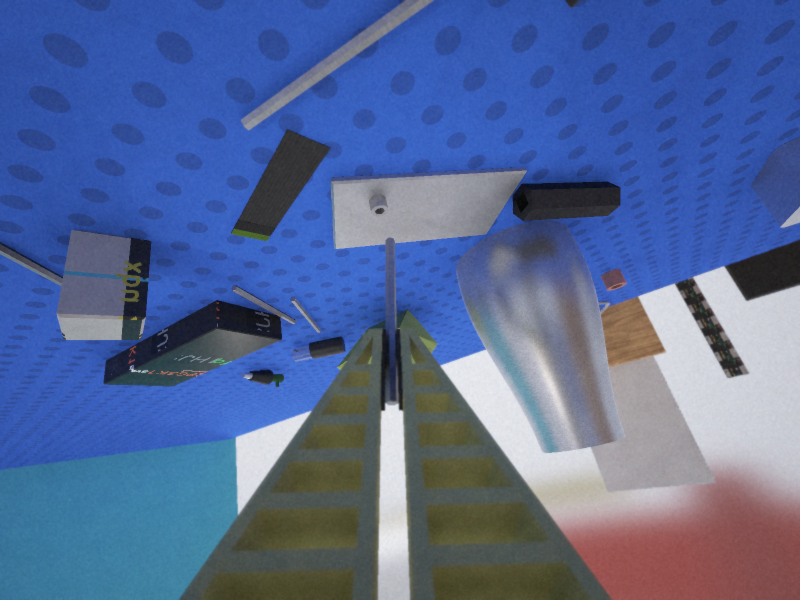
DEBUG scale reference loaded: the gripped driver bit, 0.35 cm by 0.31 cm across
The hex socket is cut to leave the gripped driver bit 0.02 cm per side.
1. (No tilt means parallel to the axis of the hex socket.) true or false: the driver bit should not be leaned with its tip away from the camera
true

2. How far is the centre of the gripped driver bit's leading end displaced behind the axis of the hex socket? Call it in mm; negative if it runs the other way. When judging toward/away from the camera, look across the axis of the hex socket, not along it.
3

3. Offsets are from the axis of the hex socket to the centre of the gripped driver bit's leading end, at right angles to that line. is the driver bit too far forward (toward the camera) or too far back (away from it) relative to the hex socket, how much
too far back, 3 mm

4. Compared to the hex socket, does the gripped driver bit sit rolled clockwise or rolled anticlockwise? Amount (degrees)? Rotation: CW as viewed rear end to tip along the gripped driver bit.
Can't tell exactly from this view: probably between 17° clockwise and 25° anticlockwise. A closer look or another angle would help.

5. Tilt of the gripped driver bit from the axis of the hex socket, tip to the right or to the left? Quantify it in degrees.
8° right

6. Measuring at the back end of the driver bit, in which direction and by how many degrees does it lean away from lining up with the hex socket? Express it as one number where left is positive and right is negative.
+8°

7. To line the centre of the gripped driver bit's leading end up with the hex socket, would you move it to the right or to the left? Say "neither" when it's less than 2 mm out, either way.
neither

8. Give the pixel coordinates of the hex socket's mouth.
[379, 211]

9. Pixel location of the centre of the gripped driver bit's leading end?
[390, 240]

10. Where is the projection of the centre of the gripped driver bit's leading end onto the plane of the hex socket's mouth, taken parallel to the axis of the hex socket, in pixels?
[384, 214]
